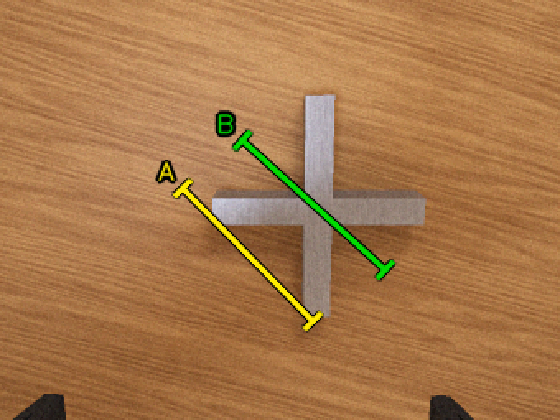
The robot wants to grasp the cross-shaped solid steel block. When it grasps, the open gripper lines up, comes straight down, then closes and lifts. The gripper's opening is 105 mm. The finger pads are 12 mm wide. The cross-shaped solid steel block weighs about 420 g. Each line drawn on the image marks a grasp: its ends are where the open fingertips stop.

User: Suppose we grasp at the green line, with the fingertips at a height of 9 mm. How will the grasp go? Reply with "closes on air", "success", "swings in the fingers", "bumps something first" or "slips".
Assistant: success
